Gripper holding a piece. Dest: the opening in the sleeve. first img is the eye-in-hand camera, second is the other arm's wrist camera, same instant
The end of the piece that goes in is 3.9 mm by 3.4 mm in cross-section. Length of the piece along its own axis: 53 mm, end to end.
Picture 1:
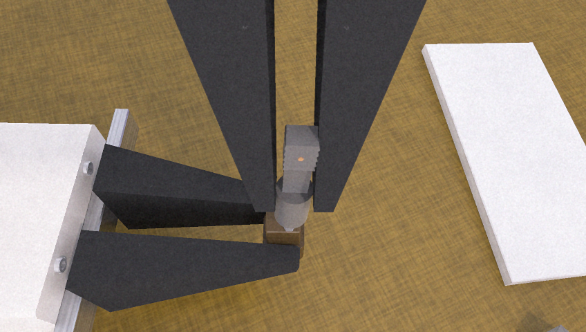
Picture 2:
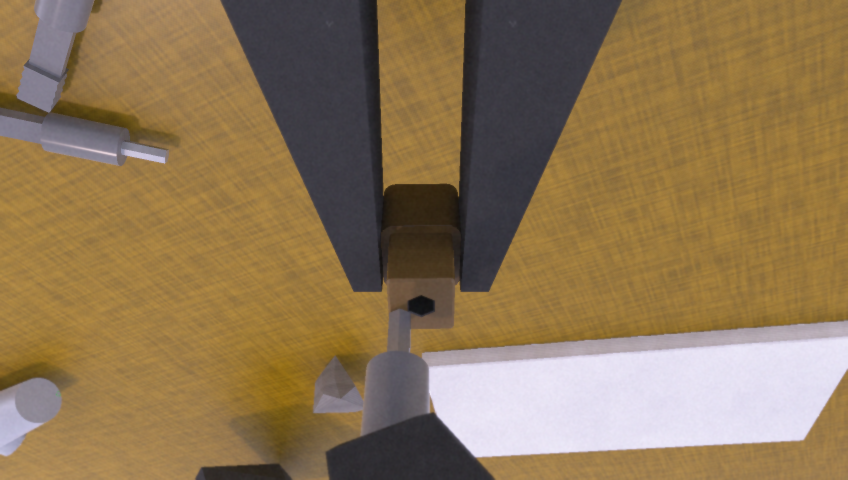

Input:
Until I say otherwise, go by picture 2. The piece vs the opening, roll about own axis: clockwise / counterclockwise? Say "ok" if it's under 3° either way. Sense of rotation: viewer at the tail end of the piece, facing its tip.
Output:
ok
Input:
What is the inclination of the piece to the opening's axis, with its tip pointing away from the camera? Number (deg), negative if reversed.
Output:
-3
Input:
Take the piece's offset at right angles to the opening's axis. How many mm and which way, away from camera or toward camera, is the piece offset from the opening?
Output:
2.1 mm away from the camera.
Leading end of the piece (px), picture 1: [289, 226]
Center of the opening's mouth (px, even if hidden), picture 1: [283, 216]
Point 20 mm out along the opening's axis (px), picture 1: [281, 189]
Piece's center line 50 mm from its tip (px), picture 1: [301, 143]
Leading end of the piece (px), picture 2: [400, 316]
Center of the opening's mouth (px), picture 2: [421, 306]
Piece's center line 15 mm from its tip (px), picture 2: [396, 397]
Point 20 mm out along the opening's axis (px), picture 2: [421, 413]
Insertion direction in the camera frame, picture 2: [0.00, -0.64, 0.77]
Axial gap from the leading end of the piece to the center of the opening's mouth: 0.0003 m
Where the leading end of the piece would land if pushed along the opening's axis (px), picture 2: [400, 315]
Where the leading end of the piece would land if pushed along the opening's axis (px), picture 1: [289, 226]
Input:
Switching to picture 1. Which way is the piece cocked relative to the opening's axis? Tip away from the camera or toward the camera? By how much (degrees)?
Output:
Away, 1°
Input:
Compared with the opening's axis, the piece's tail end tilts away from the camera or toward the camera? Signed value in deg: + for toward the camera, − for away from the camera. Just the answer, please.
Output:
1
